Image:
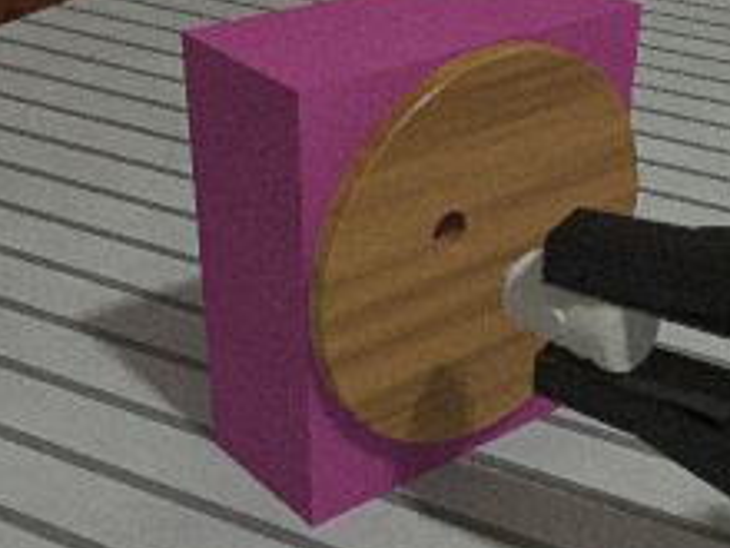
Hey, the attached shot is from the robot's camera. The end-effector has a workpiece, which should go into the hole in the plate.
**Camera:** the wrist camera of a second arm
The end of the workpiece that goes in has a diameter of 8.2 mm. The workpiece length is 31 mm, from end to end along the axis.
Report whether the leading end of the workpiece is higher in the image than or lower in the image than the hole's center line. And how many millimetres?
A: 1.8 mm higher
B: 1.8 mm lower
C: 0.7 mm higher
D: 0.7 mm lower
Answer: B

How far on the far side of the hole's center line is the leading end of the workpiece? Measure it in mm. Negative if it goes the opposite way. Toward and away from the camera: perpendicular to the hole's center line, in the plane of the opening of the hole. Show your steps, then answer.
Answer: Tip at x=512, y=277, hole at x=450, y=231
Gap along the axis ≈ 21.7 mm
Pushed straight in, it lands at x=439, y=235
Its miss has a component of 7.1 px to the near side
Scale that way ≈ 3.34 px/mm
Offset = 7.1 / 3.34 = 2.1 mm
So: -2.1

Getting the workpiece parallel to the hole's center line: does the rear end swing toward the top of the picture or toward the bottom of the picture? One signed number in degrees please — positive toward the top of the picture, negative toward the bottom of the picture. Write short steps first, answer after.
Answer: Tip at x=512, y=277
30 mm back along its center line: x=629, y=333
If it were straight, that would be at x=627, y=343
The difference has a component of 9.7 px toward the top of the picture
At about 5.71 px/mm, that's 9.7 / 5.71 = 1.7 mm
Its rear end leans asin(1.7 / 30) = 3° that way, so its tip points toward the bottom of the picture
So: -3

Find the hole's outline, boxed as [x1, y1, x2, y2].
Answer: [433, 211, 466, 251]
